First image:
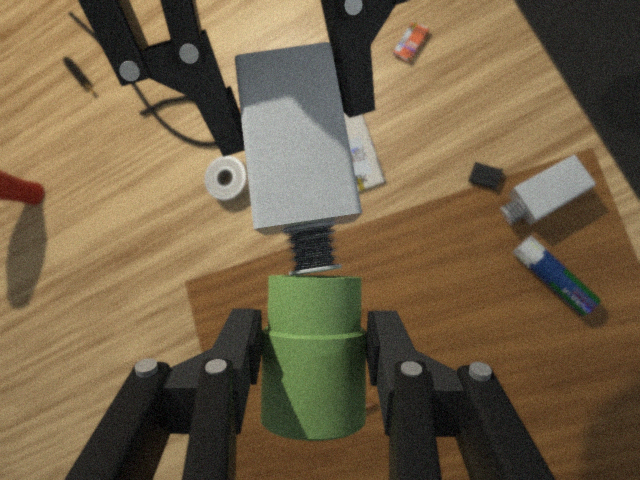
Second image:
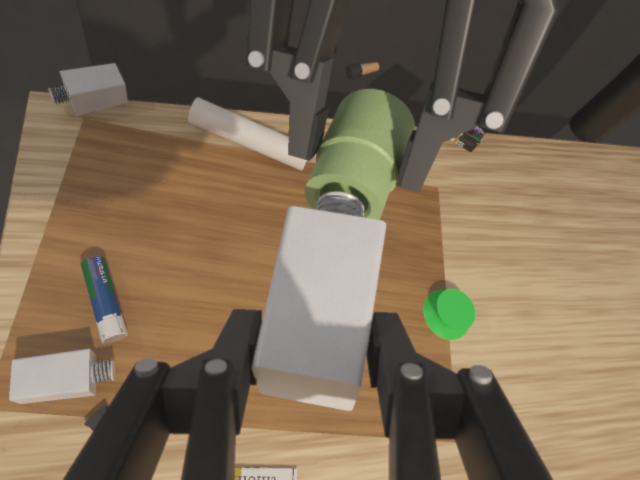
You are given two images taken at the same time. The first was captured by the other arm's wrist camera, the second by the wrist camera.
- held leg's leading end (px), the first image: x=315, y=272
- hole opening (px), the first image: x=315, y=276
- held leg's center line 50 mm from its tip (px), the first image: x=290, y=102
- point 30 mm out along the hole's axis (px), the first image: x=316, y=172
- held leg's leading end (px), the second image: x=340, y=205
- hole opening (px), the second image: x=342, y=202
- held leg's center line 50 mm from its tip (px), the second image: x=312, y=352
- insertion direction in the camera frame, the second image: [0.33, -0.79, 0.52]
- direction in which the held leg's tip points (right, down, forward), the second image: [0.17, -0.83, 0.53]
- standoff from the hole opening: 1 mm
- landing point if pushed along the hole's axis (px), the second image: x=341, y=203
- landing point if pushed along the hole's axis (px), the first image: x=315, y=276
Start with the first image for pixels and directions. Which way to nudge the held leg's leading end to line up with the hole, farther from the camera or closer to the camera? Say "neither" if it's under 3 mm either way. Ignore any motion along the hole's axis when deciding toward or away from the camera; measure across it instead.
neither
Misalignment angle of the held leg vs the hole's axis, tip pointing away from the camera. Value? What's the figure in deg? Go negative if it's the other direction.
0
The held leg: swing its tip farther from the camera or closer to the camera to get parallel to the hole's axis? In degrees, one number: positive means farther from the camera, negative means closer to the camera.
0
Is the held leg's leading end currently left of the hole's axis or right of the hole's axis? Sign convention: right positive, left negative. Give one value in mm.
0
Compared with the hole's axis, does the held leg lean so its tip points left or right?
right
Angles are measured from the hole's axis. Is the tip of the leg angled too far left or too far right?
Too far right
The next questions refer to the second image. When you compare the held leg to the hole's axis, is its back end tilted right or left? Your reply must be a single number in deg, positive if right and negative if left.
9
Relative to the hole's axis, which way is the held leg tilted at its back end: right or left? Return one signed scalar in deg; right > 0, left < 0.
9
